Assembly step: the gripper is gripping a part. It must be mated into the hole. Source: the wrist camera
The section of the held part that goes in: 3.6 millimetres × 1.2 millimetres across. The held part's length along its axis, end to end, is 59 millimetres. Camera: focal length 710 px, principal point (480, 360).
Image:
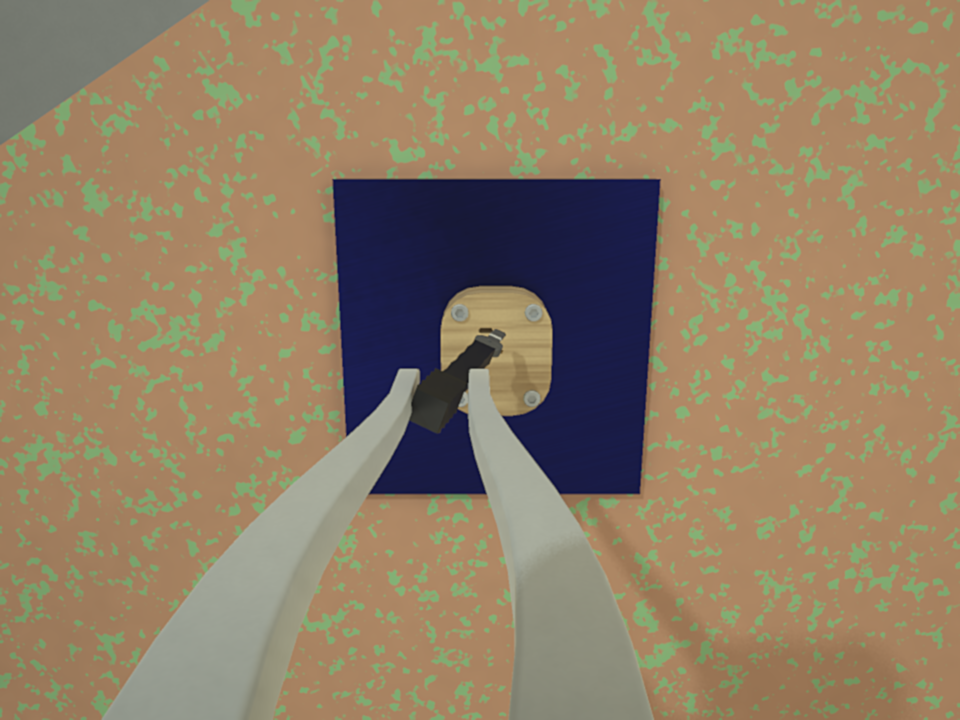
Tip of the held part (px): (500, 332)
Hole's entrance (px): (485, 330)
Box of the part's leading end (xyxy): [495, 329, 505, 335]
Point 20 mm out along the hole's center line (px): (486, 348)
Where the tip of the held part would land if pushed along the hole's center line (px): (499, 322)
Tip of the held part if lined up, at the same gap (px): (486, 340)

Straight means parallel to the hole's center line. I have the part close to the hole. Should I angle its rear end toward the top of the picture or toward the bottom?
Top

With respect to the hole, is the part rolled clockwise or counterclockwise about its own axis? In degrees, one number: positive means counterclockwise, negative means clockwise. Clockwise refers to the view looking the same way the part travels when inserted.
-21

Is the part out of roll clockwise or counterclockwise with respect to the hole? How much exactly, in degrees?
Clockwise, 21°

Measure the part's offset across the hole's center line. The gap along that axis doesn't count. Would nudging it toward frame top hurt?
Yes

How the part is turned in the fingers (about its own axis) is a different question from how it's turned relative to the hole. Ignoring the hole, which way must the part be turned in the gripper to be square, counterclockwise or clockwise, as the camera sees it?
It must be turned counterclockwise in the gripper.

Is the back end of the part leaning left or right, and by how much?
Left, 16°

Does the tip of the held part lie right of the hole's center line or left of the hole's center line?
Right

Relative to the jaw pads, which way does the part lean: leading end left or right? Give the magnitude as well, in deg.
Right, 16°
